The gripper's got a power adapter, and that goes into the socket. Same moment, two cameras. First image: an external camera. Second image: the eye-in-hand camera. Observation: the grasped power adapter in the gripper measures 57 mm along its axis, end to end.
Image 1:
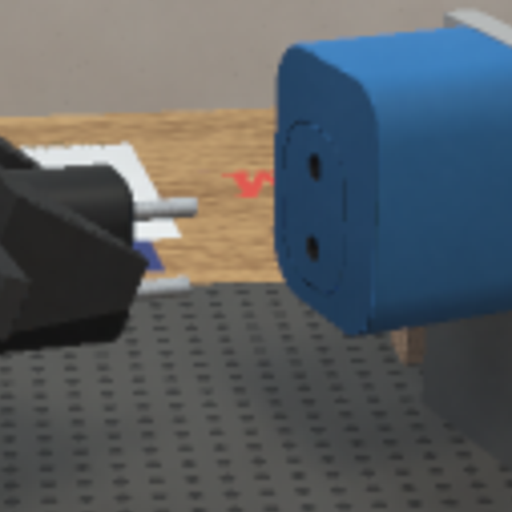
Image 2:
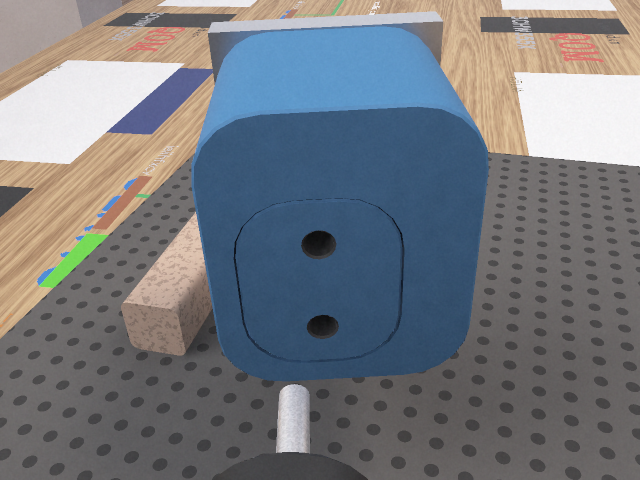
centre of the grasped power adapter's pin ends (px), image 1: [192, 246]
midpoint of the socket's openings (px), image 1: [313, 208]
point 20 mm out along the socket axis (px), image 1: [232, 219]
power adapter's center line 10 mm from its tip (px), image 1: [149, 250]
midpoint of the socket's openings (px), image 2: [320, 287]
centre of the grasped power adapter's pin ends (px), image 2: [293, 438]
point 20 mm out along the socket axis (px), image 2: [325, 367]
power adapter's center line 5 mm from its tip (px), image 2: [292, 465]
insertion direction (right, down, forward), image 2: [-0.04, -0.55, 0.84]
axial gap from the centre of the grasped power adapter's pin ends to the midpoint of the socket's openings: 27.2 mm
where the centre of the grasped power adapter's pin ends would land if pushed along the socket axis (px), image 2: [292, 319]
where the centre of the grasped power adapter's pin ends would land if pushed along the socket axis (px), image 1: [301, 231]
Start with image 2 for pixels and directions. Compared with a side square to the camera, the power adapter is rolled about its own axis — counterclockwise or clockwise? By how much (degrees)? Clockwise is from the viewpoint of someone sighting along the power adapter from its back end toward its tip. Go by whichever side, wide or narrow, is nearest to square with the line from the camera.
0 degrees
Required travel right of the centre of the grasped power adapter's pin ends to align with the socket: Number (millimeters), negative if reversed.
5.4
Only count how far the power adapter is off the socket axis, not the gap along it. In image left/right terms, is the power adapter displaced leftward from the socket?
Yes
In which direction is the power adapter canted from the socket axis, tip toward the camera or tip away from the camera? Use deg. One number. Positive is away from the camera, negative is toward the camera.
3
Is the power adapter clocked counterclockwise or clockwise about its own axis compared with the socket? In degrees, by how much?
5 degrees clockwise
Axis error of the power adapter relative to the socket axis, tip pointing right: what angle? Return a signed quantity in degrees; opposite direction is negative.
1
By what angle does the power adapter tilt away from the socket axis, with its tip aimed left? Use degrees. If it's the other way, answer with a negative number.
-1
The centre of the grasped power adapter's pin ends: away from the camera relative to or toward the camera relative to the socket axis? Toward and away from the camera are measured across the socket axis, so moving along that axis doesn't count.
away
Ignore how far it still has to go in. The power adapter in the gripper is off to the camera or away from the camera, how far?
Away from the camera, 7.4 mm.
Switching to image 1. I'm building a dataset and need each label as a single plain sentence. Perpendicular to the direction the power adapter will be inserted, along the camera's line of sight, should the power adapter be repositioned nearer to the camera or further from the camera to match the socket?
It should be repositioned nearer to the camera.
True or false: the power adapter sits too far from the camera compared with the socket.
True
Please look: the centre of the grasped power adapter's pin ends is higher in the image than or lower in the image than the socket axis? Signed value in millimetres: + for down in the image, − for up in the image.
4.6
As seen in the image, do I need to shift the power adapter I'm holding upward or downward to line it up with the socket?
upward
